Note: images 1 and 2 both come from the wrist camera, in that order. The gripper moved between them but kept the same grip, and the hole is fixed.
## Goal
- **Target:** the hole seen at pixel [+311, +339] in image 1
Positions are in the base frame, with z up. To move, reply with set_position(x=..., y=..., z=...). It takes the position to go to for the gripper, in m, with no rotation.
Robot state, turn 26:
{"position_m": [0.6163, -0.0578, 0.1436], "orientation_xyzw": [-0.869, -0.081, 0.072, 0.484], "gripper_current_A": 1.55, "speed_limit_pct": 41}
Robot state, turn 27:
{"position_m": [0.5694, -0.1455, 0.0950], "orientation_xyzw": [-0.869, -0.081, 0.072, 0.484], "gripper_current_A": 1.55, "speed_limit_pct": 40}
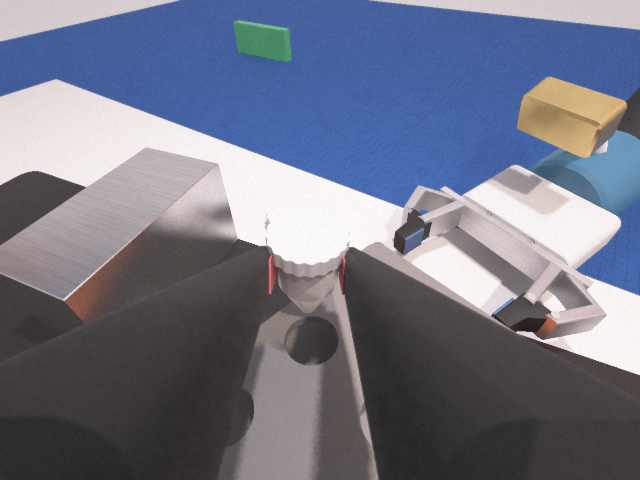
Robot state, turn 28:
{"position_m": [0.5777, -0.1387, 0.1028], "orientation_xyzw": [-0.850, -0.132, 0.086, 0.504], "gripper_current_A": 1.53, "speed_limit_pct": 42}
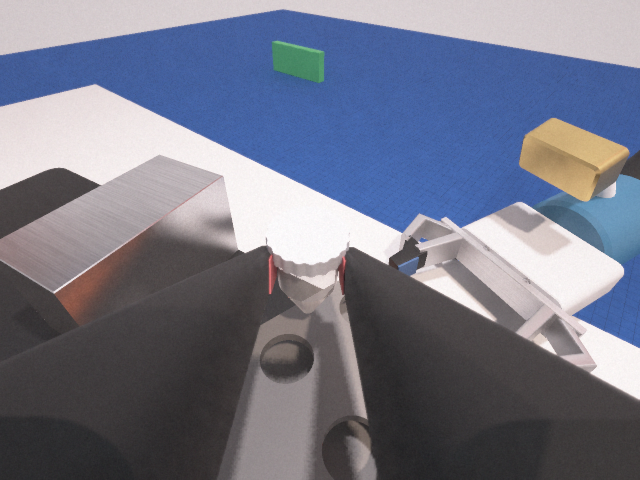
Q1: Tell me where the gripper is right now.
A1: [0.5777, -0.1387, 0.1028]
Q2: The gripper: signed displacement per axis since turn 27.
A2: [0.0083, 0.0068, 0.0078]
